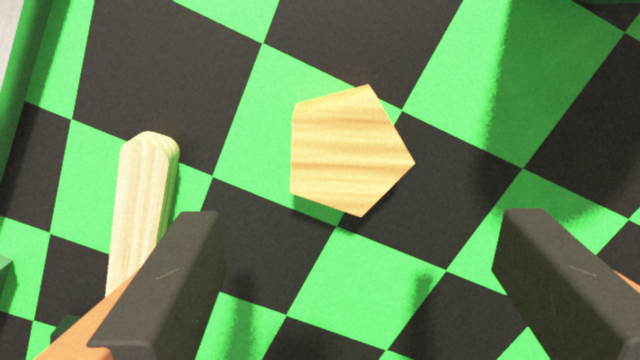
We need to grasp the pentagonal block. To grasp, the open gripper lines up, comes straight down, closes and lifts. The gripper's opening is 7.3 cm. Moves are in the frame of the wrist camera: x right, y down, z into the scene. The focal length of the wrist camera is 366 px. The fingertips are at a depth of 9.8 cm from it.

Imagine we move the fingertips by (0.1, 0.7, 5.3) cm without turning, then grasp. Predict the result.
The fingers miss it, and close on air.

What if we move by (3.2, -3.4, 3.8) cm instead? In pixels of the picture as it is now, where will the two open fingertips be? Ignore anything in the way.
(336, 135) and (531, 134)

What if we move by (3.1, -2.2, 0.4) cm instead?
(337, 161) and (599, 159)

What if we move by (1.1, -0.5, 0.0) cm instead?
(264, 224) and (537, 222)

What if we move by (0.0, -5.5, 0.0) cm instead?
(223, 39) and (496, 37)
